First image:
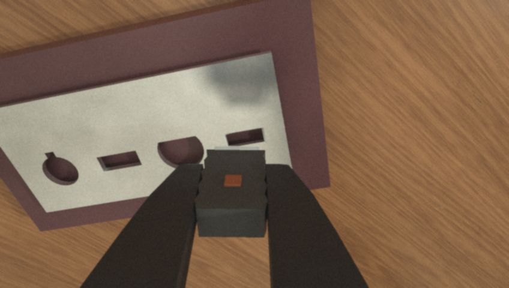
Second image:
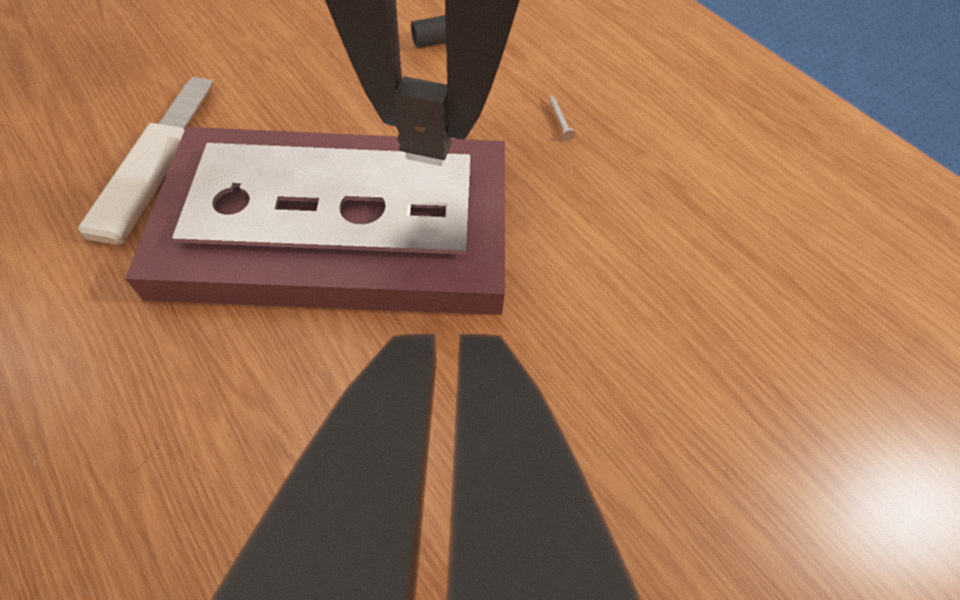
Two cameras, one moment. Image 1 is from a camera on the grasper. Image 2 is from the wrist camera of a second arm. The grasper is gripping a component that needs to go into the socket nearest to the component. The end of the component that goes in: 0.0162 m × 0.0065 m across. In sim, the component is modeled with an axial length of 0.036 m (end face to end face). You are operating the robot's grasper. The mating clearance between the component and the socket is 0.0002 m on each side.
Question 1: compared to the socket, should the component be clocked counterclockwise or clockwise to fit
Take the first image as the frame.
counterclockwise

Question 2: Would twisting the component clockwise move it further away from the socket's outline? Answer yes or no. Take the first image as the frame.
Yes

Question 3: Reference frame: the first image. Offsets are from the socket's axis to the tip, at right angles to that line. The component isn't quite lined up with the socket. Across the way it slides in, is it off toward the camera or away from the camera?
toward

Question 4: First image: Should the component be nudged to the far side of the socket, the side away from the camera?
Yes

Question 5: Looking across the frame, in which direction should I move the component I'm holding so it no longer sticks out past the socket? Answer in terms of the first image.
To the right.

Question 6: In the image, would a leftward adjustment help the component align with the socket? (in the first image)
No

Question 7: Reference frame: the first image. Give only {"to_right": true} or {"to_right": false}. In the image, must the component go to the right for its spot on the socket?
{"to_right": true}
